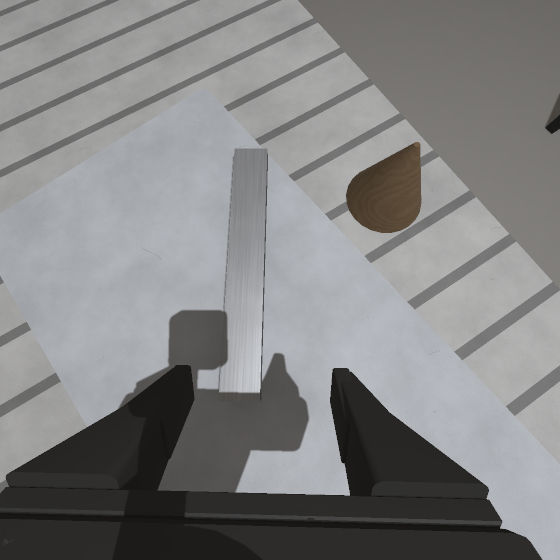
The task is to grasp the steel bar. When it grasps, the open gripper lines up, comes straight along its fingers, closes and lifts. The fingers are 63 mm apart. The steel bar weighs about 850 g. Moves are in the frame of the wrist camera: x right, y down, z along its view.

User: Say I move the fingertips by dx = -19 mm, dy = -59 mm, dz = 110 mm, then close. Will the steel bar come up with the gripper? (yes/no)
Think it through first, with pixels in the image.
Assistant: Open fingertips: [209, 265] and [284, 266]
Their height above the table: 28 mm
Way in: clear.
Between the pads: nothing. They close 11 mm short of it.
Answer: no

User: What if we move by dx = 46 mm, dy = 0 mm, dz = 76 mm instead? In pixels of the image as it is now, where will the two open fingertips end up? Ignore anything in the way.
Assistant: [289, 345] and [377, 346]

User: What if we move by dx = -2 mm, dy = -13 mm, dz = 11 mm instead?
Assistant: [195, 349] and [323, 351]

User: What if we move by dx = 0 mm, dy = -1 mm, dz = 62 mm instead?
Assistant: [220, 348] and [314, 350]

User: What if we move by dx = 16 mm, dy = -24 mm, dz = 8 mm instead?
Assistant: [231, 326] and [361, 328]
